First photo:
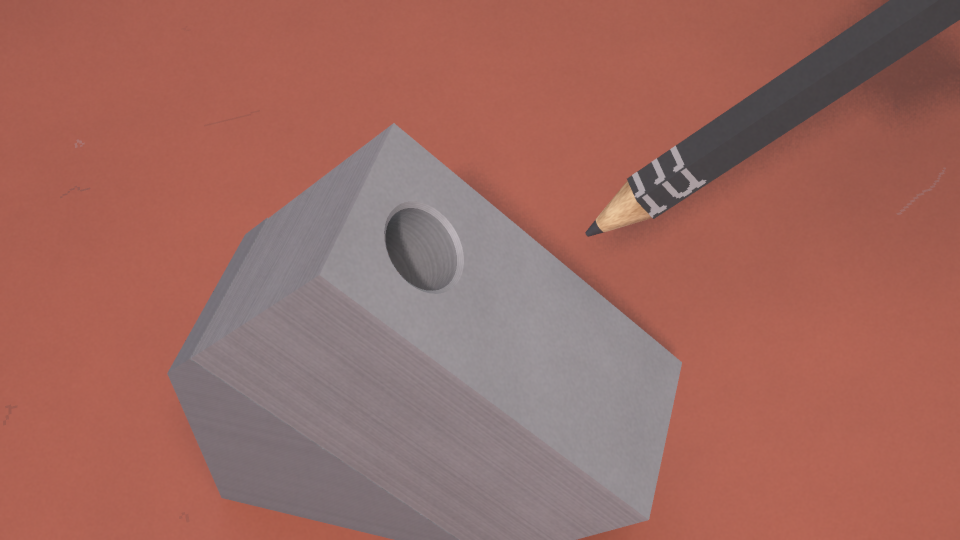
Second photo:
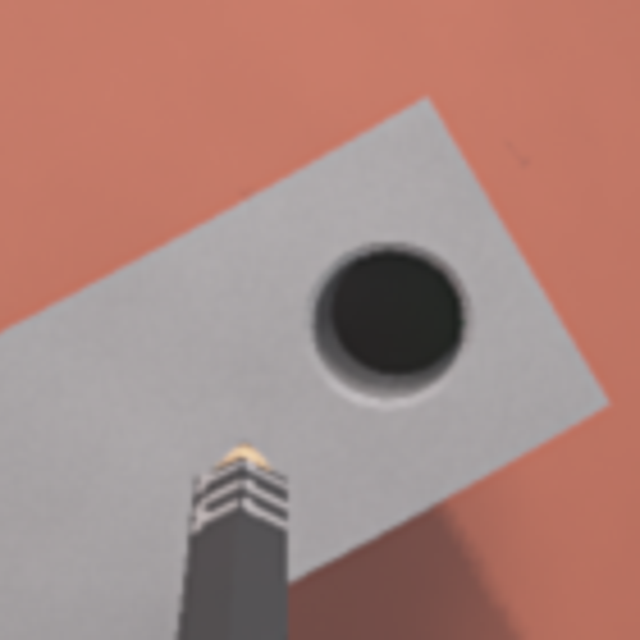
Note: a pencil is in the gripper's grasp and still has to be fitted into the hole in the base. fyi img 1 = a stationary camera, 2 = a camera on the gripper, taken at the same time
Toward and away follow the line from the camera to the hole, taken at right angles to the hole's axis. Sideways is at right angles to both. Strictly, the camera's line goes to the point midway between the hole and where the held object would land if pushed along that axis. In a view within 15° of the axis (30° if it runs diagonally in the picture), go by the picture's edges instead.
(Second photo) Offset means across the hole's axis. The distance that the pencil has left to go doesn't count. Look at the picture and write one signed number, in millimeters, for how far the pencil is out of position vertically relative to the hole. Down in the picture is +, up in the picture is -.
+9.9 mm
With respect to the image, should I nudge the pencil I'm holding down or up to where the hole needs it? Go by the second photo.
up
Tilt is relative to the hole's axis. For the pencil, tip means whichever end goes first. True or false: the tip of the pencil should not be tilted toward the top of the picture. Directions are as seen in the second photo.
True
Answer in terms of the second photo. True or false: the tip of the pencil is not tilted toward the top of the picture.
False
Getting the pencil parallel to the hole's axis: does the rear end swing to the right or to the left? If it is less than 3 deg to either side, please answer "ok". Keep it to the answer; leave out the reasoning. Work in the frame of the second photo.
Left
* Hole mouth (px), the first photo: (425, 247)
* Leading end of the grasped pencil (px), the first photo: (586, 234)
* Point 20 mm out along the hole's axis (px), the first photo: (497, 202)
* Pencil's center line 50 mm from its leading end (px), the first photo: (850, 59)
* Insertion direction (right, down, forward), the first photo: [-0.63, 0.35, 0.69]
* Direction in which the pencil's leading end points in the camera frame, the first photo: [-0.74, 0.51, 0.43]
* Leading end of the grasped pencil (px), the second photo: (245, 446)
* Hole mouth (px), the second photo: (388, 325)
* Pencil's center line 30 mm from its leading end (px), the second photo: (235, 604)
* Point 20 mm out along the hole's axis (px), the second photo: (380, 335)
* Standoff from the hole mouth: 25.0 mm
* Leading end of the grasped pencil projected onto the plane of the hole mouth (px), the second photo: (271, 420)
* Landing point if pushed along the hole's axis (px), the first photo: (492, 285)
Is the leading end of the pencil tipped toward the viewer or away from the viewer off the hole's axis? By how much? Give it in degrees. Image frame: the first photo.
Toward, 18 deg
